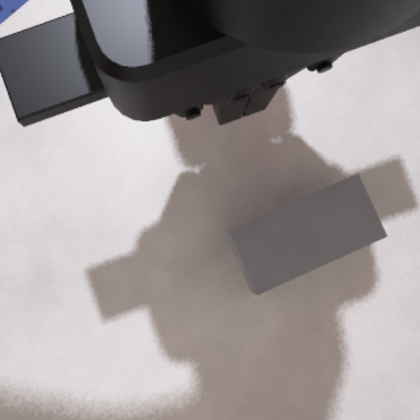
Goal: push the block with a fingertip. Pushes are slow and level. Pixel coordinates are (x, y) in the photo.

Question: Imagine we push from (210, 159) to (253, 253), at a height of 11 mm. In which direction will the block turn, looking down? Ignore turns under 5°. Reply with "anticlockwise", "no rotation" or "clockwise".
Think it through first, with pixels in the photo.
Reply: In the photo, it goes mostly down.
The center of mass is at (302, 235).
The push's line passes left of the center of mass.
Pushing down, left of the center of mass, turns it counterclockwise.
Answer: anticlockwise
